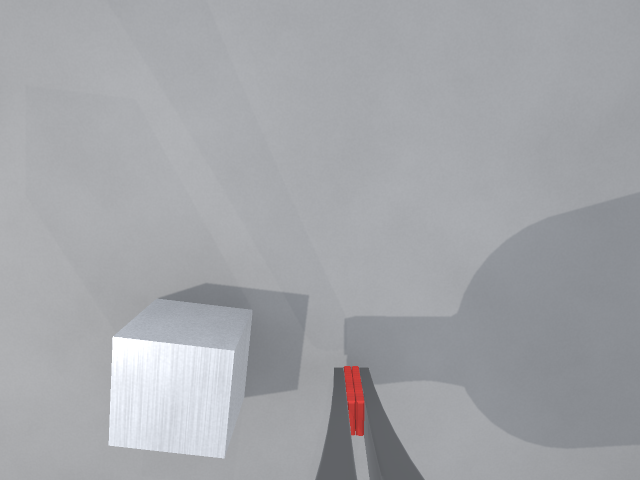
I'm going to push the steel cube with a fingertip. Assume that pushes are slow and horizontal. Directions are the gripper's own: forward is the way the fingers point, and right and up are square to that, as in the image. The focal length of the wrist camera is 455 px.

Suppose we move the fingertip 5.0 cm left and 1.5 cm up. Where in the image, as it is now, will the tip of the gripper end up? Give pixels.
(204, 338)

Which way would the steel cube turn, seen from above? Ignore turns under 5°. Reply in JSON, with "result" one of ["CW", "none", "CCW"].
{"result": "CCW"}
